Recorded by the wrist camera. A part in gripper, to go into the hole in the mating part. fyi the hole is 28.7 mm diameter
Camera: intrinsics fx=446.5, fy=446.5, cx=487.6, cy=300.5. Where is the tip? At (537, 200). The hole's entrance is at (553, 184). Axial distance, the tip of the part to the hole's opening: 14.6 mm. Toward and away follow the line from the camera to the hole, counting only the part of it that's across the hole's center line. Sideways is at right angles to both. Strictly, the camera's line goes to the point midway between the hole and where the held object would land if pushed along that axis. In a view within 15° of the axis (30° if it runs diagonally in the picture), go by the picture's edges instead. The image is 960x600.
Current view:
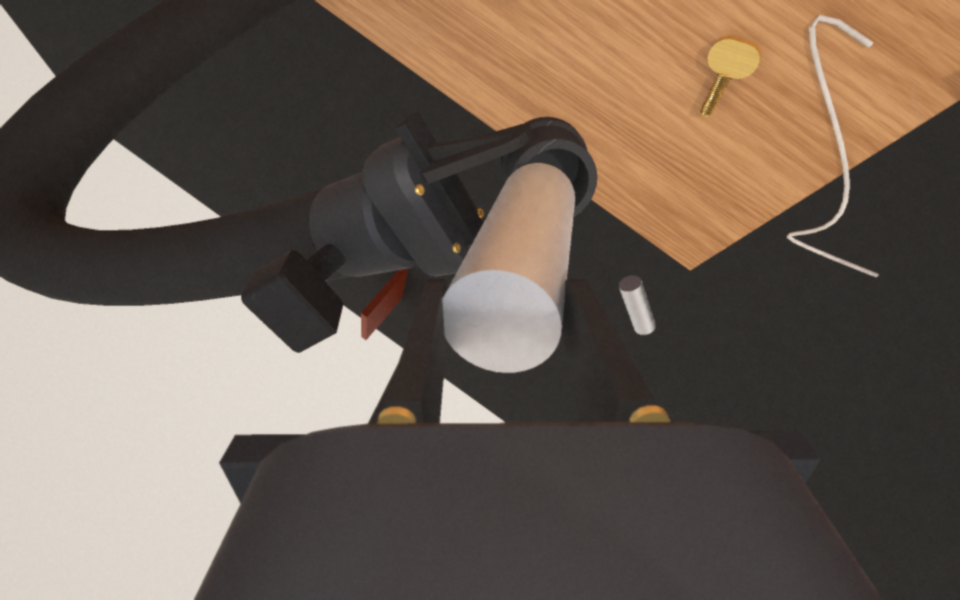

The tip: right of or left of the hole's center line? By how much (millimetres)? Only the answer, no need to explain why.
8 mm left

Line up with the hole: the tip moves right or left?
right

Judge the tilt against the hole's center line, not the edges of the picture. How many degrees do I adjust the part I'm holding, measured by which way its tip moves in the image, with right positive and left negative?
-11.3°

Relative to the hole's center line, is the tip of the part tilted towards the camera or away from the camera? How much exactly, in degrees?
8.8° away
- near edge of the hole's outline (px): (541, 152)
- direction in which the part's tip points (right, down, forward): [0.20, -0.52, 0.83]
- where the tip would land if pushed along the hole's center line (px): (532, 185)
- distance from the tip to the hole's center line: 8 mm
